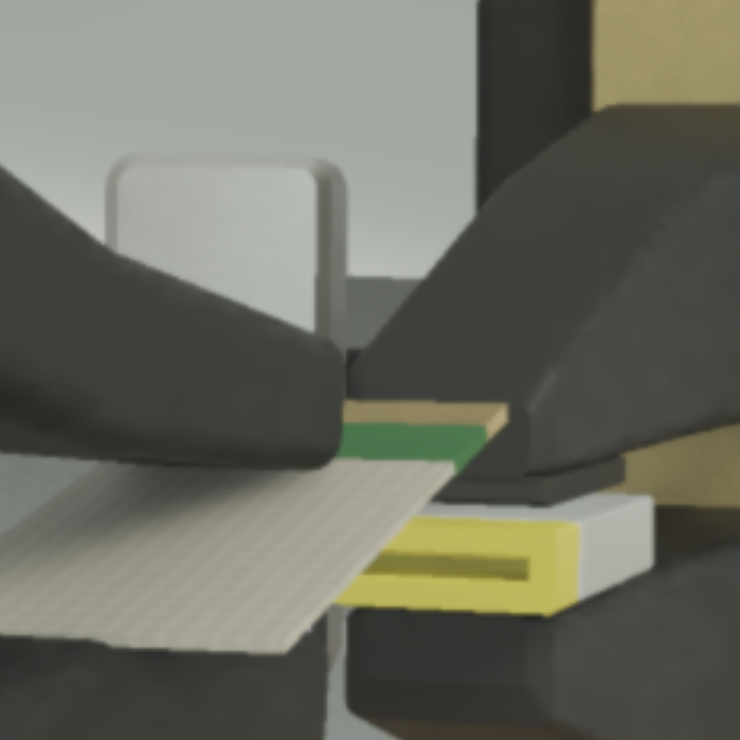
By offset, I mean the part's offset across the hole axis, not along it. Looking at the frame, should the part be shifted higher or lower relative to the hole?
Lower
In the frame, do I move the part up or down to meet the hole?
down
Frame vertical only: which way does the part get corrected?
Toward the bottom
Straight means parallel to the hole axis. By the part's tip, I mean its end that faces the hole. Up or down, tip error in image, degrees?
Up 13°
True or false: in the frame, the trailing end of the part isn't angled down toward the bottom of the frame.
False
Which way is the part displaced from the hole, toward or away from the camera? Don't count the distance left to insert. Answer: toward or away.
toward
